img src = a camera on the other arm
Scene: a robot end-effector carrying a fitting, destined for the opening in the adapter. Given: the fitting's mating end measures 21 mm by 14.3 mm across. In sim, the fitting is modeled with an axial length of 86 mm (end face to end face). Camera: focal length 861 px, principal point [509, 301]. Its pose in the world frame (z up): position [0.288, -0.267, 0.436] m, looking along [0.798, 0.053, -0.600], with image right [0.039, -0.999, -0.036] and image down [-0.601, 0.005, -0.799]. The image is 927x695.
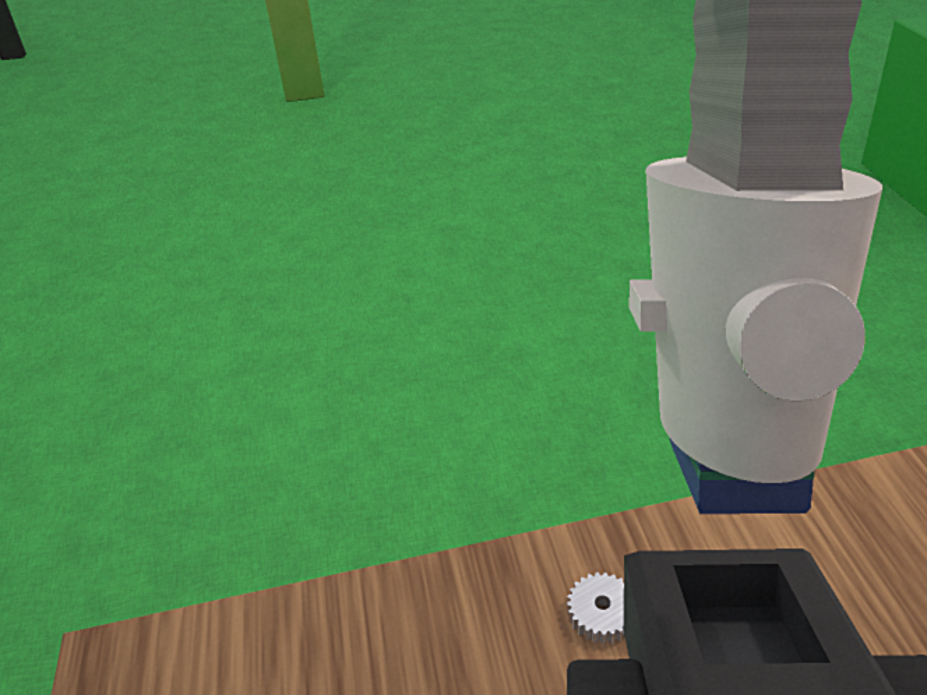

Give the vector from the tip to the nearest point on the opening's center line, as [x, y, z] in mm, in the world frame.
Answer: [0.2, -2.7, -0.1]
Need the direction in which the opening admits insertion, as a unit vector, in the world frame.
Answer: [-0.36, 0.00, -0.93]
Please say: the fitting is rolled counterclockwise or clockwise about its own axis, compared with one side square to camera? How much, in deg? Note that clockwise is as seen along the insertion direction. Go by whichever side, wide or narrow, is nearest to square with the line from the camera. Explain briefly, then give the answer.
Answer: Across its tip, its midline runs from [684, 477] to [782, 477]
Square to the camera, that would run from [683, 471] to [784, 483]
So it's rolled about 16° counterclockwise
Answer: Counterclockwise, 16°
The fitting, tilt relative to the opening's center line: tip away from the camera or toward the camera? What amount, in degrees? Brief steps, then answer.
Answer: If it were straight, the fitting would be seen about 63° from end-on
It's seen about 64° from end-on
Its back end leans 64 - 63 = 1° away from the camera, so its tip points toward the camera
Answer: Toward, 1°
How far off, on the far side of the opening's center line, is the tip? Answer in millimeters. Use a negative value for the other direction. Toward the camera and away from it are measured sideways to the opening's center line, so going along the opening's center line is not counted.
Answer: -0.8
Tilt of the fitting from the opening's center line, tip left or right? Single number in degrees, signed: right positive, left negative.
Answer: -1
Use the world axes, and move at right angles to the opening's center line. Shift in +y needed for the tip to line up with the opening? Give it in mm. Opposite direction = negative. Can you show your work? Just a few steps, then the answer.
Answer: Move right ≈ 2.6 mm, along [-0.21, -0.97, 0.08]
Move away from the camera ≈ 0.8 mm, along [0.91, -0.23, -0.35]
y: 2.6 × -0.97 + 0.8 × -0.23 = -2.7 mm
Answer: -2.7
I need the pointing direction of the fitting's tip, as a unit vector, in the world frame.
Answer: [-0.37, 0.01, -0.93]
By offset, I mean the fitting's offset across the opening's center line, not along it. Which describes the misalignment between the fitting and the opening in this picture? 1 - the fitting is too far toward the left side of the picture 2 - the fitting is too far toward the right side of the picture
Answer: 1
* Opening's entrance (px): [744, 609]
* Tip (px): [733, 477]
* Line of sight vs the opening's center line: 56°
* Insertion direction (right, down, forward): [0.02, 0.96, 0.27]
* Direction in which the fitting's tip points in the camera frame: [0.01, 0.96, 0.27]
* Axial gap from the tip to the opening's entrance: 21.2 mm
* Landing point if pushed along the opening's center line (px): [726, 610]
